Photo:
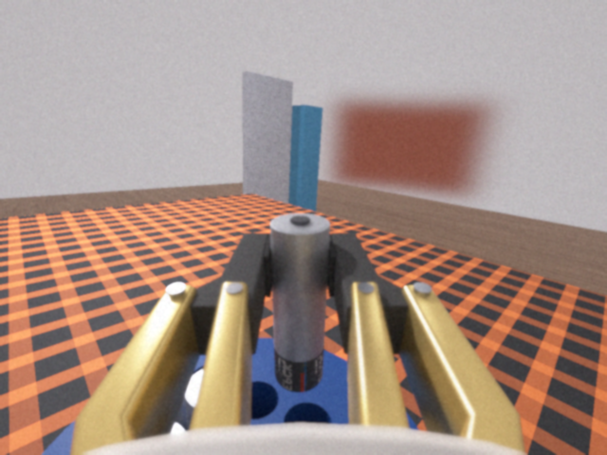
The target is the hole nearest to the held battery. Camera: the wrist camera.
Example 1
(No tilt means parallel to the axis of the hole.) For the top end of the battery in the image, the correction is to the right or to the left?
right

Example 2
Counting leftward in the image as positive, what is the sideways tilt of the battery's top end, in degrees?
2°

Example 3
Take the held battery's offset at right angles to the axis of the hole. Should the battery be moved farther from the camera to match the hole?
No

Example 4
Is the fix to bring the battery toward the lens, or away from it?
Toward the lens, 2.8 mm.

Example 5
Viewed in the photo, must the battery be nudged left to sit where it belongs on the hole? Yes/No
No

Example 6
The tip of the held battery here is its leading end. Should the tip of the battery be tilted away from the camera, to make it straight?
No
